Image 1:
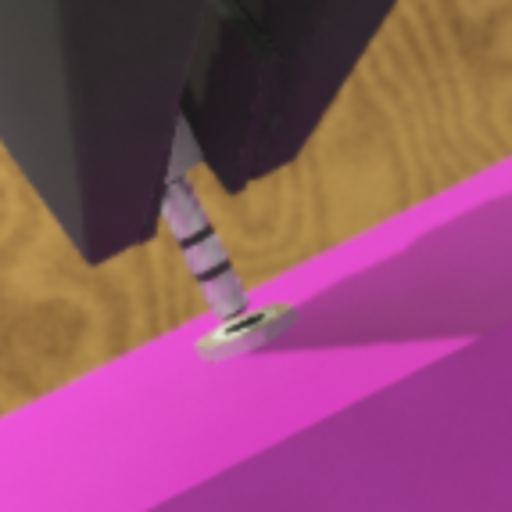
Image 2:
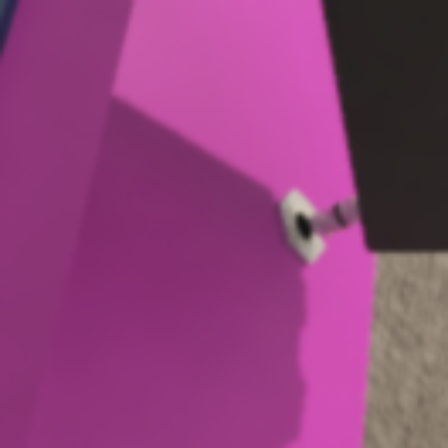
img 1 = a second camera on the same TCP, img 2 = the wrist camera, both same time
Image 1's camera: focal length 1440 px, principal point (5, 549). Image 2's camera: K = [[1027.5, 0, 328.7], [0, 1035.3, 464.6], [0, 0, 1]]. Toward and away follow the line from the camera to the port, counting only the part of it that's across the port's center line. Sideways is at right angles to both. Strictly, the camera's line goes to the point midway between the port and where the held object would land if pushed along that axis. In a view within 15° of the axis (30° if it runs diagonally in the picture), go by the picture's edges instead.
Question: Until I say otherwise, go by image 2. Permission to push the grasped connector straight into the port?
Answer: Not yet. Swing the grasped connector's back end 3 degrees toward the bottom of the picture and 3 degrees nearer to the camera, pivoting on its leading end. Move the grasped connector 1 mm toward the top of the picture and 1 mm nearer to the camera. Then slide it straight in.
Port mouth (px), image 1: (243, 324)
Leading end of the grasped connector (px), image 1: (235, 313)
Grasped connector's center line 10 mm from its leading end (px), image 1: (186, 218)
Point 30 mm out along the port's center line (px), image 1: (111, 13)
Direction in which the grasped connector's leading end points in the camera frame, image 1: [0.49, 0.83, 0.27]
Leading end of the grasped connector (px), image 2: (314, 227)
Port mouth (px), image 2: (303, 226)
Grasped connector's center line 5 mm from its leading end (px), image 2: (345, 213)
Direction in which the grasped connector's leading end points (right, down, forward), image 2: [-0.84, 0.25, 0.48]
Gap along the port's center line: 1 mm
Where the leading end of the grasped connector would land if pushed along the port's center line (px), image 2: (307, 230)
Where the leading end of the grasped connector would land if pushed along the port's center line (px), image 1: (239, 324)
